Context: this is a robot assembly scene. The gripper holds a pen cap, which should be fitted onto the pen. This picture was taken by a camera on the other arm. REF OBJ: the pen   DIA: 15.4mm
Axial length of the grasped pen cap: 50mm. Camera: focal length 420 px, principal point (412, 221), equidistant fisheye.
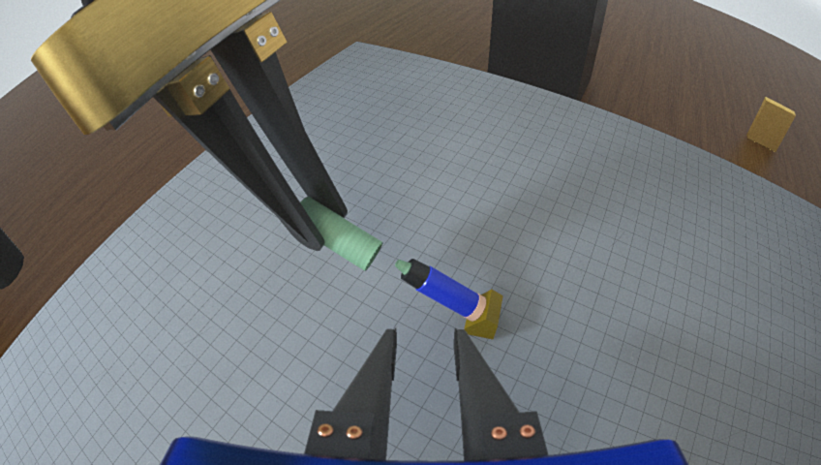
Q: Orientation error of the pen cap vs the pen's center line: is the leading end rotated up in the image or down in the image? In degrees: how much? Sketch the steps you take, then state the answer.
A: Leading end at (374, 256)
30 mm back along its center line: (329, 229)
If it were straight, that would be at (327, 229)
The difference has a component of 1.1 px up in the image
At about 1.8 px/mm, that's 1.1 / 1.8 = 0.6 mm
Its tail end leans asin(0.6 / 30) = 1° that way, so its leading end points down in the image
=> Down, 1°

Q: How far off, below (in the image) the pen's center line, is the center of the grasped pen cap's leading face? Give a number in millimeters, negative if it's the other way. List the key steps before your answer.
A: Leading end at (374, 256), pen at (396, 262)
Gap along the axis ≈ 14.0 mm
Pushed straight on, it lands at (395, 268)
Its miss has a component of 6.3 px down in the image
Scale that way ≈ 1.75 px/mm
Offset = 6.3 / 1.75 = 3.6 mm
=> 3.6

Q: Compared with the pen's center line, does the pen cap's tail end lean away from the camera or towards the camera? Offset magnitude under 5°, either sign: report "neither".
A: Away

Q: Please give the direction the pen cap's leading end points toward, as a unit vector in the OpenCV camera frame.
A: [0.86, 0.51, -0.06]

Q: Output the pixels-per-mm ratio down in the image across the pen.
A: 1.7
